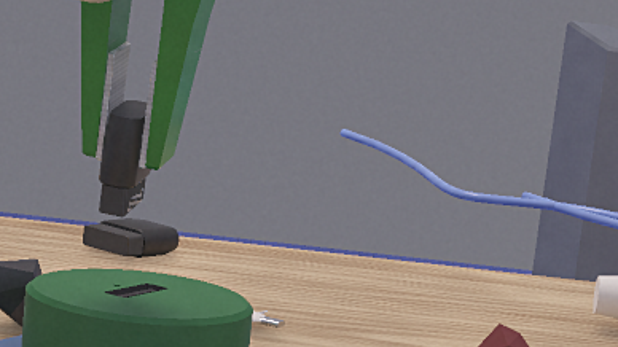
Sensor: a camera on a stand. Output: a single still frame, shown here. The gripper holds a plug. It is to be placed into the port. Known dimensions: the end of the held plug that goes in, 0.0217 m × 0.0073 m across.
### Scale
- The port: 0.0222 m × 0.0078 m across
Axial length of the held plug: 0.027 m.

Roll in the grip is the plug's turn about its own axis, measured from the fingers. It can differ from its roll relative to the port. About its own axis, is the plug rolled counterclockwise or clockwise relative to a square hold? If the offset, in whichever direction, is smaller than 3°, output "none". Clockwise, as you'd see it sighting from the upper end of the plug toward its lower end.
none
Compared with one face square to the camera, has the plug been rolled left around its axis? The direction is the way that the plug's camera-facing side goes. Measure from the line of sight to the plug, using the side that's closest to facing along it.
yes
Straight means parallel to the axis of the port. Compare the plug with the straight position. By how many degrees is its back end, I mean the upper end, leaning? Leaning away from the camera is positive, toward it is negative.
-6°
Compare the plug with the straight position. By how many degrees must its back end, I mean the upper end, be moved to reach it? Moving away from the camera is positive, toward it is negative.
+6°
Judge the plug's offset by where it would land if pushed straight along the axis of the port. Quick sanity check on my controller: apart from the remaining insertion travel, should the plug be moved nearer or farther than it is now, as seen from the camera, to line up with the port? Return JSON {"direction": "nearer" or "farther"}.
{"direction": "farther"}
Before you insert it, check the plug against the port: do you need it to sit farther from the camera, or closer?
Farther
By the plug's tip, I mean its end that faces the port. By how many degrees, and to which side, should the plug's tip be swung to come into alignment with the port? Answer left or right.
2 degrees, right
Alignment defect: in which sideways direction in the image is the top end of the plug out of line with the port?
Right
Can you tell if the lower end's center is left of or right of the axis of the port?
left
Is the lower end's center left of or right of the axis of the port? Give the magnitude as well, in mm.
6 mm left
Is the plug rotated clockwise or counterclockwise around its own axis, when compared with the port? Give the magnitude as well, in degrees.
21° counterclockwise
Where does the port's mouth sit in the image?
(136,290)
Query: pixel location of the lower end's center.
(121,205)
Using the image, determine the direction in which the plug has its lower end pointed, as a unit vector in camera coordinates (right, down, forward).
[-0.18, 0.92, 0.36]
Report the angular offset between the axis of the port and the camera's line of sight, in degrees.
78
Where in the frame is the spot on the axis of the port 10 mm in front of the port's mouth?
(139,255)
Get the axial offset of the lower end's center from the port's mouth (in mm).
26
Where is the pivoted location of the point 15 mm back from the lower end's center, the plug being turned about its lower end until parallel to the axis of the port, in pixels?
(126,151)
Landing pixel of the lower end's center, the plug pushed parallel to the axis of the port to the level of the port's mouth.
(113,297)
